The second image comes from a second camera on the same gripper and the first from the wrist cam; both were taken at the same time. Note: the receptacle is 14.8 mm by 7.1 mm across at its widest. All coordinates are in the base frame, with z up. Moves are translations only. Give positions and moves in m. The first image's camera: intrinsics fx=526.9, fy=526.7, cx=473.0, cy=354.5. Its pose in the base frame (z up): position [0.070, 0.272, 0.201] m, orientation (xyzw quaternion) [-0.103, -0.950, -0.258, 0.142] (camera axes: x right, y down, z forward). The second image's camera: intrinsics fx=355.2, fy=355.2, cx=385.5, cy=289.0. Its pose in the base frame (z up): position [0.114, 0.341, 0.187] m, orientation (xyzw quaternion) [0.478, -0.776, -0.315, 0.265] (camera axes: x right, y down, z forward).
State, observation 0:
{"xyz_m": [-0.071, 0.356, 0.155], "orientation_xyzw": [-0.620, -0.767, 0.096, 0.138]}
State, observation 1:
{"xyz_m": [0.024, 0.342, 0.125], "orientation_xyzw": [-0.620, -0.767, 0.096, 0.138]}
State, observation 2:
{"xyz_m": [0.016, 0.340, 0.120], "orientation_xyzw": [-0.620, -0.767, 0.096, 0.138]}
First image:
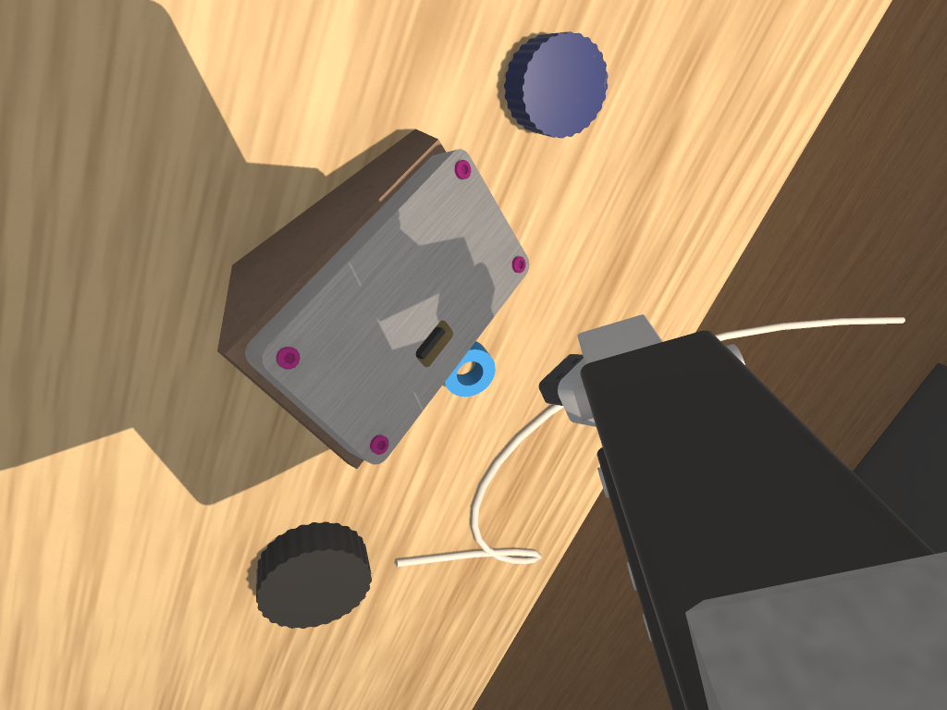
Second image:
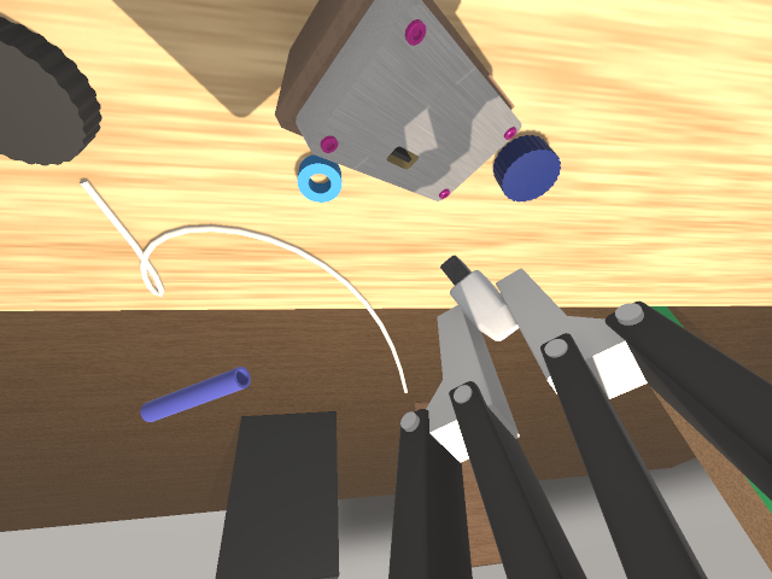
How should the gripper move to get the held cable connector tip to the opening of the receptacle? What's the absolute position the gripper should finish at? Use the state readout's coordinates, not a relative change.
[0.038, 0.343, 0.081]

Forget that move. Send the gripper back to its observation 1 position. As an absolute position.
[0.024, 0.342, 0.125]

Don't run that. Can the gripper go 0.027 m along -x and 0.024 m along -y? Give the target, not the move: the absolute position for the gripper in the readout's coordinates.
[-0.011, 0.316, 0.120]

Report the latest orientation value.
[-0.620, -0.767, 0.096, 0.138]
